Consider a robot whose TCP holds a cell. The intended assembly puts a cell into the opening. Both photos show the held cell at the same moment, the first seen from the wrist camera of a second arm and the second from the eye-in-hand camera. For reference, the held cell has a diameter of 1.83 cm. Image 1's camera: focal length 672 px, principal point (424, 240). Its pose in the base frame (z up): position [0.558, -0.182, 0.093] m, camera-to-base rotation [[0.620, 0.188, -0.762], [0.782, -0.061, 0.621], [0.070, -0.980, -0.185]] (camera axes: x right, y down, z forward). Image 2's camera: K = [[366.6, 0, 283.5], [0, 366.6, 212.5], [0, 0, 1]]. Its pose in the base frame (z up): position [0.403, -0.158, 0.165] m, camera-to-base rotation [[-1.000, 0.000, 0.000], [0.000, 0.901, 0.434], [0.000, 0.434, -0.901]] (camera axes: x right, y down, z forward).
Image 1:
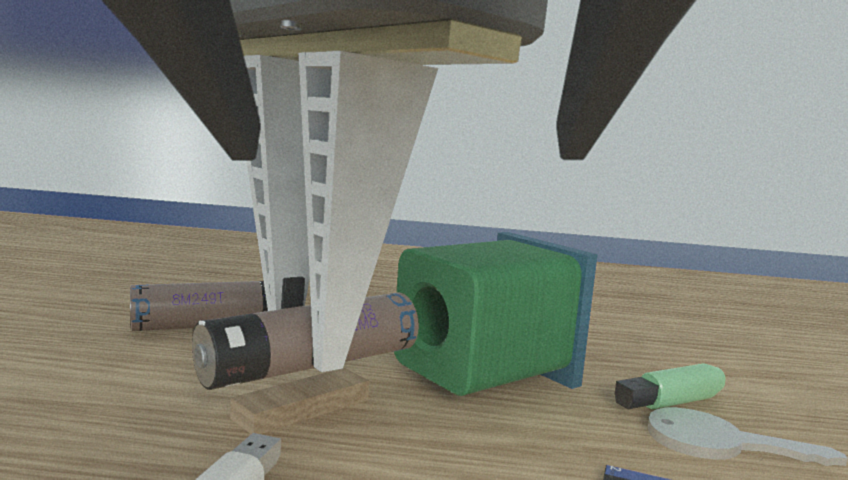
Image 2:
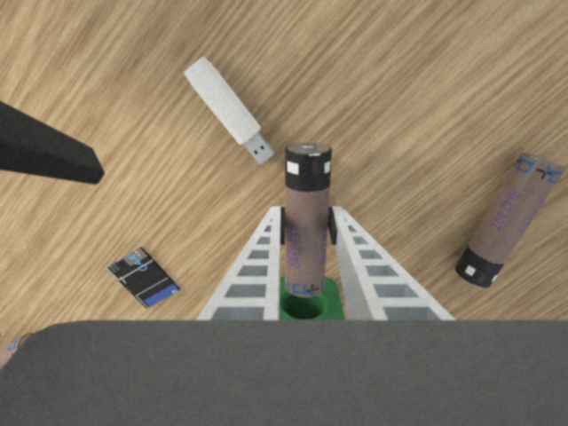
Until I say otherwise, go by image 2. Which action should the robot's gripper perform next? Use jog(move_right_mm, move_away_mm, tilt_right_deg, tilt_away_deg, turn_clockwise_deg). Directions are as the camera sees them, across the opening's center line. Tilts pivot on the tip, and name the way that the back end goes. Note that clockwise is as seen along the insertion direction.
jog(-0.2, 0.0, 0, 0, 0)
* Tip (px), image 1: (401, 320)
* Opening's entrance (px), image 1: (426, 316)
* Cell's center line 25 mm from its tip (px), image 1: (334, 332)
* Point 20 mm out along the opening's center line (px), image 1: (376, 325)
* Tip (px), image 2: (304, 285)
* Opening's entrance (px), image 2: (303, 302)
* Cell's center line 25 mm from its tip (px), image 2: (305, 238)
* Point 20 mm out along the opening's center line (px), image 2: (304, 267)
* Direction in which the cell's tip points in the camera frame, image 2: [0.00, 0.90, 0.43]
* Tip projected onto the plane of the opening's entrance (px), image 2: (304, 302)
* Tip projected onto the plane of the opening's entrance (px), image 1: (425, 316)
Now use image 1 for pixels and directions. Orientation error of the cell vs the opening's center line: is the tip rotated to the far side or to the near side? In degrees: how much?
0°
